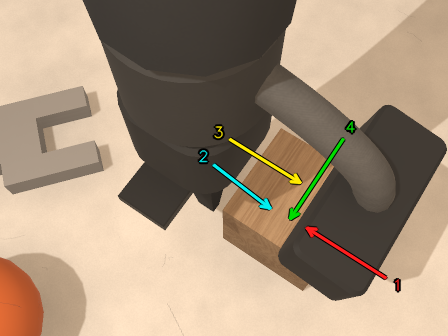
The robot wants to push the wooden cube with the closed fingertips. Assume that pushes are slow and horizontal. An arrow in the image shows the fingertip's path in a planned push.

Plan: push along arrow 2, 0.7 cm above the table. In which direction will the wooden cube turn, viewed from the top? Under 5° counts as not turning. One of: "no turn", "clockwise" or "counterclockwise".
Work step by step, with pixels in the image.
The push goes from [214, 165] to [269, 207].
In the image, it goes mostly right.
The center of mass is at [292, 212]. Projected to the push's height, it's at [288, 223].
The push's line passes through the center of mass.
Pushing right, through the center of mass, slides it with almost no turn.
Answer: no turn
